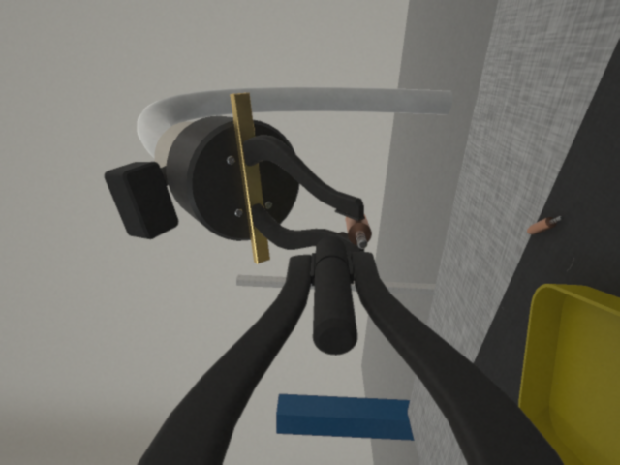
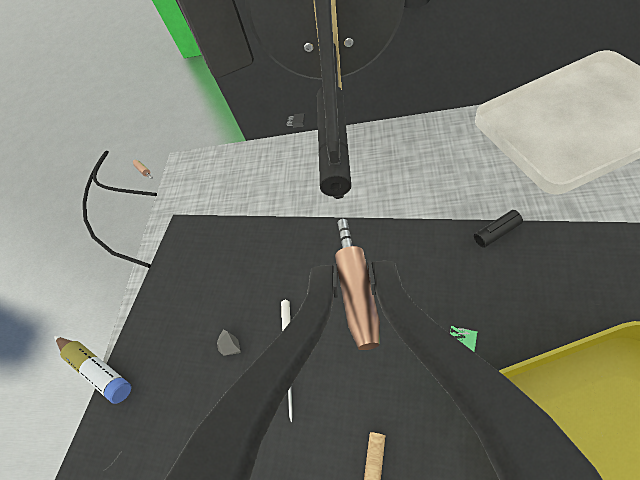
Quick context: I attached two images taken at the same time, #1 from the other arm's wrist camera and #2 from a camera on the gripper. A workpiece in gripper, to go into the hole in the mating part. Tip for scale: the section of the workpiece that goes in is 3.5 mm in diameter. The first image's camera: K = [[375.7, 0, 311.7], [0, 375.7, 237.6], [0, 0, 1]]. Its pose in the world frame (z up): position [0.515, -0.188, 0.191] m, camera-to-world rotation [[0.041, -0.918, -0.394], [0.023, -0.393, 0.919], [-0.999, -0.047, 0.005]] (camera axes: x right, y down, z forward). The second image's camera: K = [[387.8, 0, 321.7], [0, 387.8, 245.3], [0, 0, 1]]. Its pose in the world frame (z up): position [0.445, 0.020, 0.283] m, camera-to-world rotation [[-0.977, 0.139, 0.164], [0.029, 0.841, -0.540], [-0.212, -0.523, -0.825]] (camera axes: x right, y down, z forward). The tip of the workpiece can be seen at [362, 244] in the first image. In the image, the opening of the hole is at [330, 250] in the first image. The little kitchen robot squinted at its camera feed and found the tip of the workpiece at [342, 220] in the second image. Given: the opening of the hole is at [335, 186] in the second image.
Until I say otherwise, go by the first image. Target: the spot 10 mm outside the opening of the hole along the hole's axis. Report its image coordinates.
[330, 239]

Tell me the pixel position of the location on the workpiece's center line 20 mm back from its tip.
[358, 230]

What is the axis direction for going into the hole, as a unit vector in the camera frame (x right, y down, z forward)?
[-0.02, 0.39, -0.92]

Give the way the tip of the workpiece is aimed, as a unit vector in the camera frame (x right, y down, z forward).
[-0.04, 0.29, -0.96]

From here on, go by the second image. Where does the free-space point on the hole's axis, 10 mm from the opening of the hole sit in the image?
[337, 210]

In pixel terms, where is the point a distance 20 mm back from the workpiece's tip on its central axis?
[352, 269]

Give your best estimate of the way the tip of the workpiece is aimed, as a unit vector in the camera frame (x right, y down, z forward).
[-0.14, -0.83, 0.53]

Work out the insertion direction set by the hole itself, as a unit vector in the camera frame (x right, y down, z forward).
[-0.03, -0.84, 0.54]

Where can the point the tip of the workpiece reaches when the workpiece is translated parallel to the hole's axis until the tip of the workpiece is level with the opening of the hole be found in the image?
[341, 208]

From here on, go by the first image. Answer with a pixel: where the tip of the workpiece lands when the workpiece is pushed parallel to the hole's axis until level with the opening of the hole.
[364, 251]

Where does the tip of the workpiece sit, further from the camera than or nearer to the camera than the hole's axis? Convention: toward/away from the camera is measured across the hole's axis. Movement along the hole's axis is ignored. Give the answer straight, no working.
further

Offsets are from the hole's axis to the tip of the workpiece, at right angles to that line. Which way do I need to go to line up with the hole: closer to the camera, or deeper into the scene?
Closer to the camera.

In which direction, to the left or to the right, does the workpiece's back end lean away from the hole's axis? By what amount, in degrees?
0°

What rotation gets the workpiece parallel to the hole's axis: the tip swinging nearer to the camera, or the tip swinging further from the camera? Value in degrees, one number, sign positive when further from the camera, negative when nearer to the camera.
+6

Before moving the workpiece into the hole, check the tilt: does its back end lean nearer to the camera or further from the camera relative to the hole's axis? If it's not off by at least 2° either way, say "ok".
further

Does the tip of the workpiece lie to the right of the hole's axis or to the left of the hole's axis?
right

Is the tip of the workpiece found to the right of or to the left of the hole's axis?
right
